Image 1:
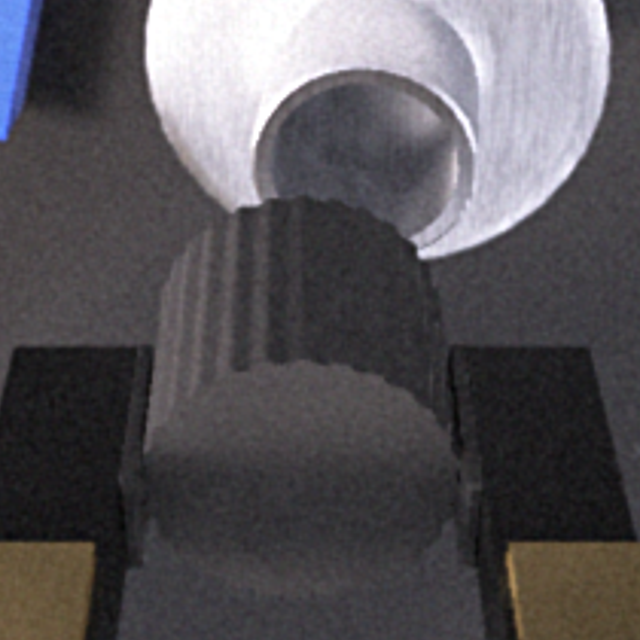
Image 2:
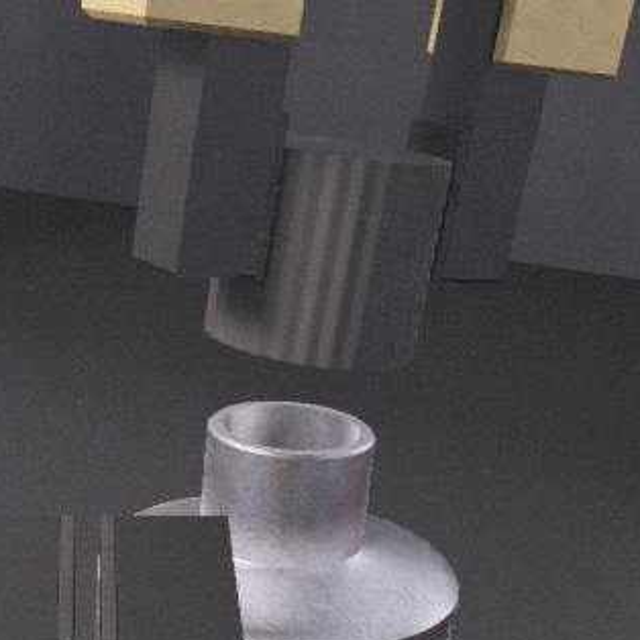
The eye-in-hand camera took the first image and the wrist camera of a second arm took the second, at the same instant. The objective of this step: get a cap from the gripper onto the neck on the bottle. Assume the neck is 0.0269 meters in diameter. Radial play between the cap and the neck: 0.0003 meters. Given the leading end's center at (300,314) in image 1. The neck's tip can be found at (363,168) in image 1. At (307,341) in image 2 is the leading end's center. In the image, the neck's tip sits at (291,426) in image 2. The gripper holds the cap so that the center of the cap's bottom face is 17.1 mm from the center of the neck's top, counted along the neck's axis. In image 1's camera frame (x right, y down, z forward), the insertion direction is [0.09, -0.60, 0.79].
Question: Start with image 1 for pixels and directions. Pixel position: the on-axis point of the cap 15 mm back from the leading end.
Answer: (300,399)
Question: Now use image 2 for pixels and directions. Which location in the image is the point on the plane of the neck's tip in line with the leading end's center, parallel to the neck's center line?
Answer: (296,449)
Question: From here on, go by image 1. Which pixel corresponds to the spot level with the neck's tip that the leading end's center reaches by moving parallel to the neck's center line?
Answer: (313,231)
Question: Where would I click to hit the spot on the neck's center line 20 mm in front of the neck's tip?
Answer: (352,265)
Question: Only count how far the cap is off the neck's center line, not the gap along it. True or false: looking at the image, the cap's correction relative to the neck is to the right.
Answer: True
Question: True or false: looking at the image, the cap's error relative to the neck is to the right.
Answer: False
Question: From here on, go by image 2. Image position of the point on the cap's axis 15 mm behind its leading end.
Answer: (325,241)
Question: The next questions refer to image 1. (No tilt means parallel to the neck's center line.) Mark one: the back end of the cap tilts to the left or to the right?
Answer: right
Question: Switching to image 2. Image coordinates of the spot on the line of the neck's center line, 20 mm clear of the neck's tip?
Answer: (303,304)
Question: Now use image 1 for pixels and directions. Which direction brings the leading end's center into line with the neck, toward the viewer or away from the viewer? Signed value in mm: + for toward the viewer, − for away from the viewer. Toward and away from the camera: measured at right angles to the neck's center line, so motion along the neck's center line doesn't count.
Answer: 9.6
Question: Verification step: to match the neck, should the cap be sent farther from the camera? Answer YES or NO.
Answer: NO
